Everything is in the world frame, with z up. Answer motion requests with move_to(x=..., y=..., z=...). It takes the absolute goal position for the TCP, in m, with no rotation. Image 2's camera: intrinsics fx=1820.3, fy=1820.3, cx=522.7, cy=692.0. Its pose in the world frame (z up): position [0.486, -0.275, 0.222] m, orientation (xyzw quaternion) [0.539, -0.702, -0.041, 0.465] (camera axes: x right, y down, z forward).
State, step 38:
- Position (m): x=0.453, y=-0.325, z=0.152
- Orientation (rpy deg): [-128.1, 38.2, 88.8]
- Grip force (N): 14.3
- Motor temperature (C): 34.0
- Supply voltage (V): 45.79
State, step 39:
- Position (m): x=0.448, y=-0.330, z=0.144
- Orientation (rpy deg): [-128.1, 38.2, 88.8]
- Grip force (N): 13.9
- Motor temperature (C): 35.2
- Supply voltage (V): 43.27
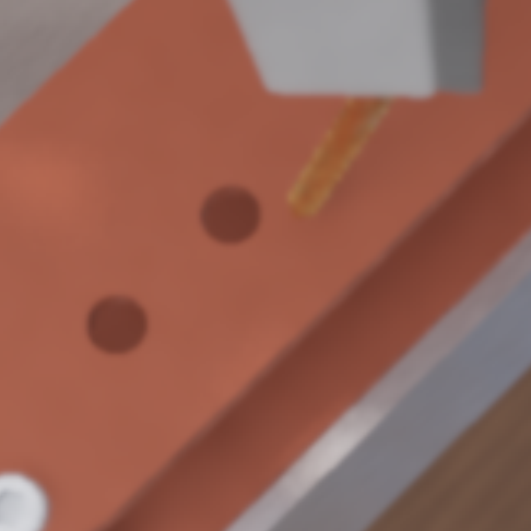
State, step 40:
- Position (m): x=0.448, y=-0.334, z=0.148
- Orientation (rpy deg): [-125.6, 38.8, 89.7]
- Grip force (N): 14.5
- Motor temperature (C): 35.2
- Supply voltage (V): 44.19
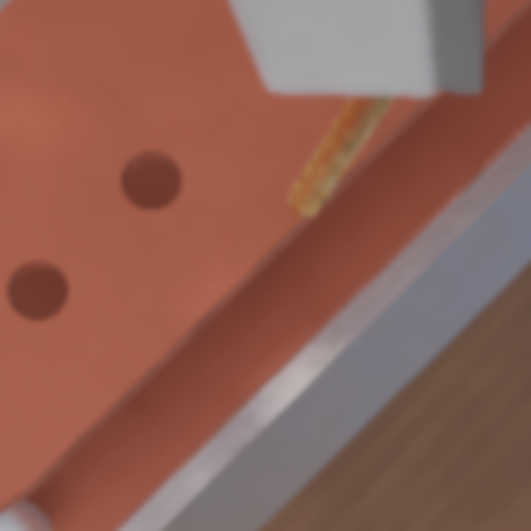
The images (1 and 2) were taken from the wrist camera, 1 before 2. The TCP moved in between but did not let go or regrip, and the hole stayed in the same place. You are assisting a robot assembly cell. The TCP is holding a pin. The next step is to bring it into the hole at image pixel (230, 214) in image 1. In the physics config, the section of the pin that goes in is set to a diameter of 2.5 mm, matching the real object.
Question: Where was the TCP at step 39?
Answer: x=0.448, y=-0.330, z=0.144
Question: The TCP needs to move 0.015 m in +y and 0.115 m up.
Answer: move_to(x=0.448, y=-0.319, z=0.263)
